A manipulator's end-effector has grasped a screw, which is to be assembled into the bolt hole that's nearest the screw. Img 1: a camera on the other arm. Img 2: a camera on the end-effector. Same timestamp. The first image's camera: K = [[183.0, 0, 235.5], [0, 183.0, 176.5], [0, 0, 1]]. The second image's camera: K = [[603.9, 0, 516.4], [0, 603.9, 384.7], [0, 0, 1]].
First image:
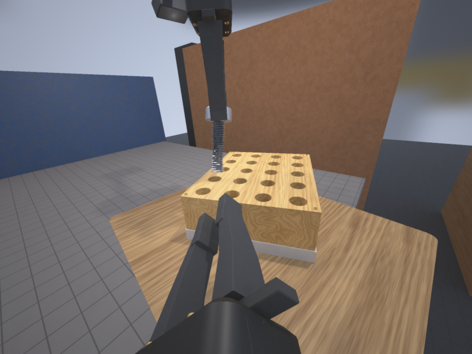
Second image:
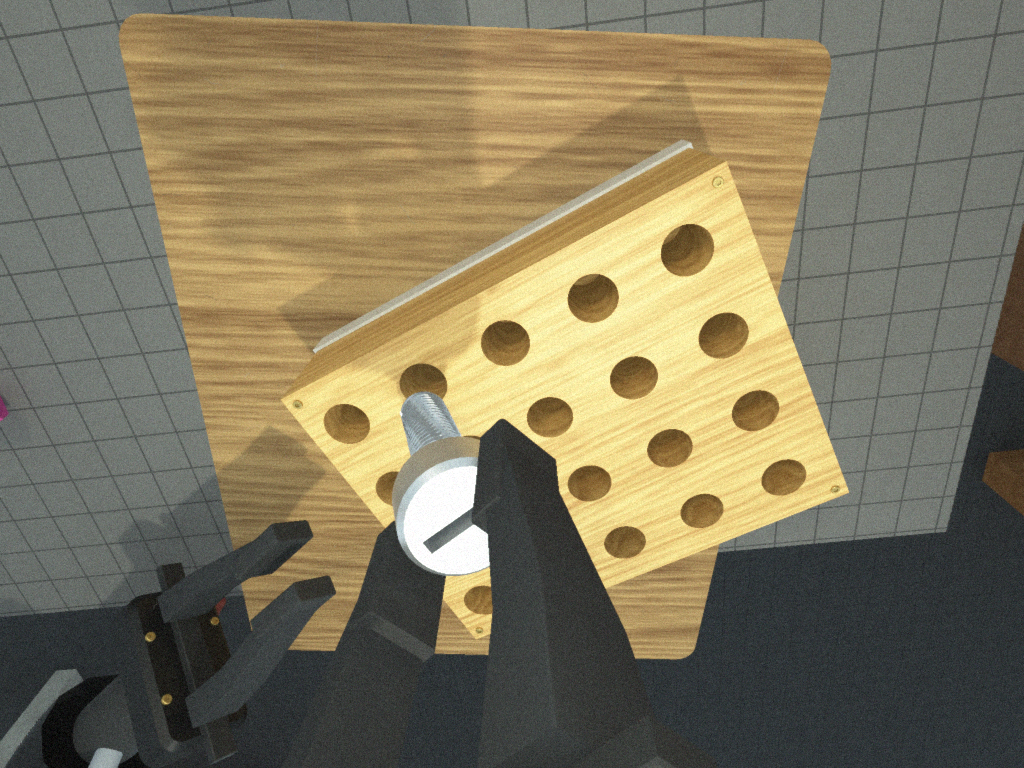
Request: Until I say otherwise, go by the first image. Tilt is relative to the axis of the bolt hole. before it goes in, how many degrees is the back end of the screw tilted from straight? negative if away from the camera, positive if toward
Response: -16°
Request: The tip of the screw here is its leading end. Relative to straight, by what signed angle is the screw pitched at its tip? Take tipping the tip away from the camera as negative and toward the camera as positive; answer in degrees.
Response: +16°
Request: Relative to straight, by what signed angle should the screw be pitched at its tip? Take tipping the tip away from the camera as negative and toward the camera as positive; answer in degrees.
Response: -16°
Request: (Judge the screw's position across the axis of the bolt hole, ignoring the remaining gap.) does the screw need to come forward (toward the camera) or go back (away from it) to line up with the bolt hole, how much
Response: back, 4.4 mm
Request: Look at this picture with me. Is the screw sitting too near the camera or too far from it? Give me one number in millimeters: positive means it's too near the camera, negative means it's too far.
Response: +4.4 mm
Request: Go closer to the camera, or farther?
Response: Farther.
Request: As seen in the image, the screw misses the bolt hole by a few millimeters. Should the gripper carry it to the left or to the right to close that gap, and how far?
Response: To the left, 5.0 mm
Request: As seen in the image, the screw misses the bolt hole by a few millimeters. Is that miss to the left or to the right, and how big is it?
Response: To the right, 5.0 mm
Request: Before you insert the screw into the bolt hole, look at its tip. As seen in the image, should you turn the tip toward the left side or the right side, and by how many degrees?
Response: The right side, 7 degrees
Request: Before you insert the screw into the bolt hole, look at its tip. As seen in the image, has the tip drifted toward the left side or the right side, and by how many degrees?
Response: The left side, 7 degrees
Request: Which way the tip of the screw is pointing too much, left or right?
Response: It points too much to the left.
